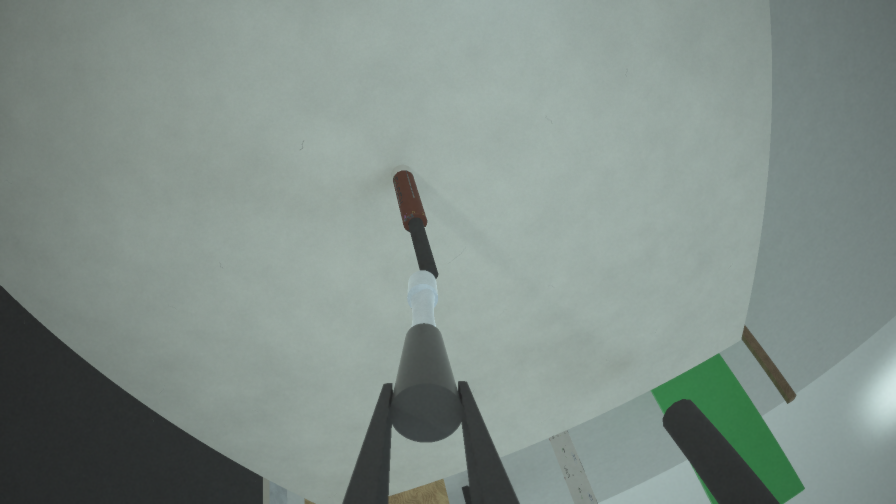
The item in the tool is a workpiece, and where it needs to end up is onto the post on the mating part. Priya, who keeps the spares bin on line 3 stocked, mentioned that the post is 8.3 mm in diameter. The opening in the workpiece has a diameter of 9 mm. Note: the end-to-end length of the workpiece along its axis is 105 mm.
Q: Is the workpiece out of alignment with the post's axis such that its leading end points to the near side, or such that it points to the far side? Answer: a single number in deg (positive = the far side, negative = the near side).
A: 25
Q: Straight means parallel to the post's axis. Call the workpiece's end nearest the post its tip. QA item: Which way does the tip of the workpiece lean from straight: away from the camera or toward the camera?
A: The tip leans 25° away from the camera.
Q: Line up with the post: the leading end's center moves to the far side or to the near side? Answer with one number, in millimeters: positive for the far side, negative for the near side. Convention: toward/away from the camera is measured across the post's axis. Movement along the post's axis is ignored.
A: 1.6
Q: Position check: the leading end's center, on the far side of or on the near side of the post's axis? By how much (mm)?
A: near side, 1.6 mm
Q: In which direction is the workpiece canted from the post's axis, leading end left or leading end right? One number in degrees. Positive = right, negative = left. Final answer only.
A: 4
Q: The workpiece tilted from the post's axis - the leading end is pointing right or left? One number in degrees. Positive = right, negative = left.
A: 4
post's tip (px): (429, 275)
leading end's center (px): (422, 283)
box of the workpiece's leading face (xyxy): [408, 270, 436, 296]
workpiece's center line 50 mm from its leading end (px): (423, 328)
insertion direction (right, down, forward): [-0.21, -0.62, 0.76]
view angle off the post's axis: 43°
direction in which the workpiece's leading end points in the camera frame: [-0.06, -0.27, 0.96]
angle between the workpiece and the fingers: 0°
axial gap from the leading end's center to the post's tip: 5.9 mm
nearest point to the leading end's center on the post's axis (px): (432, 283)
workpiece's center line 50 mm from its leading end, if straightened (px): (444, 367)
